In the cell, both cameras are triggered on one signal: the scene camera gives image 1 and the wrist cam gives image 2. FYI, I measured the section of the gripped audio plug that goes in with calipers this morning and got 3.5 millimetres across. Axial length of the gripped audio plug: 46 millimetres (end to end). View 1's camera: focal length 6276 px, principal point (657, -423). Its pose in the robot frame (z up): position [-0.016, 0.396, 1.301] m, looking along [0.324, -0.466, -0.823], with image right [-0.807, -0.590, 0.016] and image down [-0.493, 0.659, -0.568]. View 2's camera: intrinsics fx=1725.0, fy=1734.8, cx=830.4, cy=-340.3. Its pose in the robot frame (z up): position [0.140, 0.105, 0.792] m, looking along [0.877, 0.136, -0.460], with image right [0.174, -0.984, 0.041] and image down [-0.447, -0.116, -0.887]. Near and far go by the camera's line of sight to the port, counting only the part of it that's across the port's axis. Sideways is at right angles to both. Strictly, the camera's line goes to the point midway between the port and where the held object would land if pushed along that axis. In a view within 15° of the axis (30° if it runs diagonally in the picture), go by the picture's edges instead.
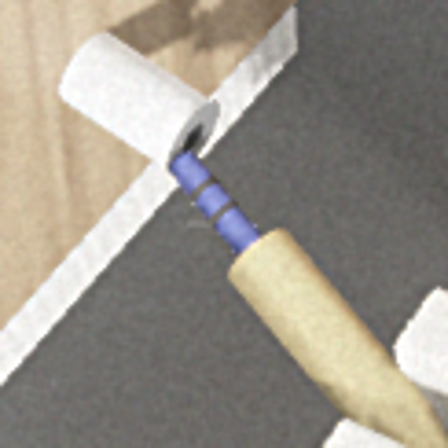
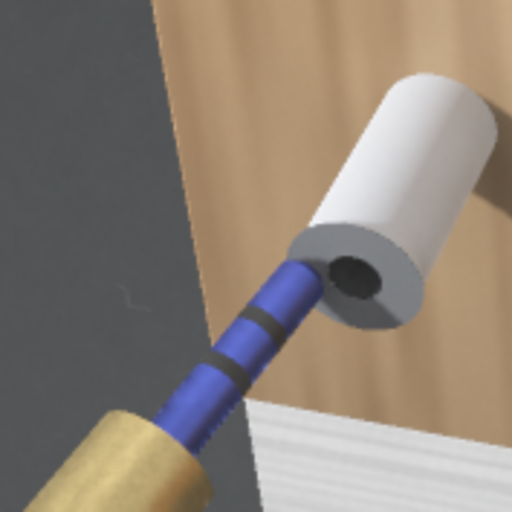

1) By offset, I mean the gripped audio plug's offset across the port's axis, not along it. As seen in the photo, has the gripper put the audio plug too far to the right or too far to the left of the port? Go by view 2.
It has put it too far to the left.

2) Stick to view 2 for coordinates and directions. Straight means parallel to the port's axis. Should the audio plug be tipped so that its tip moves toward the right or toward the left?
Its tip should move toward the left.

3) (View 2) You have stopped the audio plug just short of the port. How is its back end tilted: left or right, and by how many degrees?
Left, 9.1°

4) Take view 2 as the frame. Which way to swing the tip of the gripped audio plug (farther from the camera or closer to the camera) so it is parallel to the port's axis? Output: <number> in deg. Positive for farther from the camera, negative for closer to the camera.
12.9

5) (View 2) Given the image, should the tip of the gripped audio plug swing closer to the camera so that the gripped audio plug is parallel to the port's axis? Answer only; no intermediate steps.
No

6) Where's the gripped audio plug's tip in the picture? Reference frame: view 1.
(178, 159)

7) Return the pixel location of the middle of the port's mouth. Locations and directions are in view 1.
(193, 137)

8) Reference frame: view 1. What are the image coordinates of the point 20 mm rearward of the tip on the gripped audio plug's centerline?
(291, 295)

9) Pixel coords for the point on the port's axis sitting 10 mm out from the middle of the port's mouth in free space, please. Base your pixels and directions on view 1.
(265, 185)

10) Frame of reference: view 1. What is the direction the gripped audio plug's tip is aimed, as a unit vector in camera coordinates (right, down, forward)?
[-0.63, -0.70, 0.32]

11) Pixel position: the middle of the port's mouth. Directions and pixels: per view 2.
(355, 277)

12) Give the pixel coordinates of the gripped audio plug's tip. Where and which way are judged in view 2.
(307, 273)

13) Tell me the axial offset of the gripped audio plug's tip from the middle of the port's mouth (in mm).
0.5

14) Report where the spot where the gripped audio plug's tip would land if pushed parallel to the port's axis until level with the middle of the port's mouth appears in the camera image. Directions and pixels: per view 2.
(310, 267)

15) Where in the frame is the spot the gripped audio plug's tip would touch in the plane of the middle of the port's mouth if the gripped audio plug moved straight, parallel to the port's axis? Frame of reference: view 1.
(175, 156)

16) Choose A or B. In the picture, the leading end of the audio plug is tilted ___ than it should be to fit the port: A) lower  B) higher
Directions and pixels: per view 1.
B

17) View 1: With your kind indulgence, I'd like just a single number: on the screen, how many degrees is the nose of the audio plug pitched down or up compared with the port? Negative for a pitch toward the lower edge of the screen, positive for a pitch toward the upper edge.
+15.6°
